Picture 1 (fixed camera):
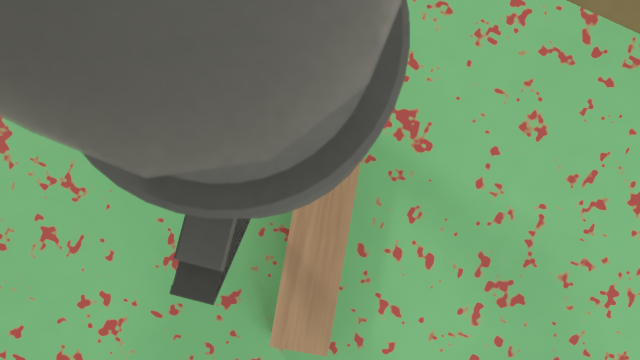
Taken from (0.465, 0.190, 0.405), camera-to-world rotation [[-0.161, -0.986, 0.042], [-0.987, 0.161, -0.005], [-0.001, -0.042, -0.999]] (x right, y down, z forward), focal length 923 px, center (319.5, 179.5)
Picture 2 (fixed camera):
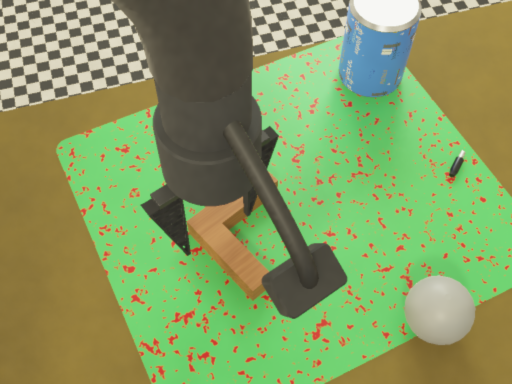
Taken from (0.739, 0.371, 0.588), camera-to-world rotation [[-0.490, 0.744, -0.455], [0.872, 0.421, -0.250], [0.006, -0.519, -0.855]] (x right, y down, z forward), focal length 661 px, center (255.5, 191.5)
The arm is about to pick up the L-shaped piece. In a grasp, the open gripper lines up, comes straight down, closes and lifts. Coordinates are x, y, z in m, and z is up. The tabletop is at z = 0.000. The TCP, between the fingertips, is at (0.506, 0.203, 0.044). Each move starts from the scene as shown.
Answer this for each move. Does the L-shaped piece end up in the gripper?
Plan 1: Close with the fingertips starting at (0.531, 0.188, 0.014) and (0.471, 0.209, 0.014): Yes
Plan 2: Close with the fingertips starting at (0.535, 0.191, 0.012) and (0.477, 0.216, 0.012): Yes
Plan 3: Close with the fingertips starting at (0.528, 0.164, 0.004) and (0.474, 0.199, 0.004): No
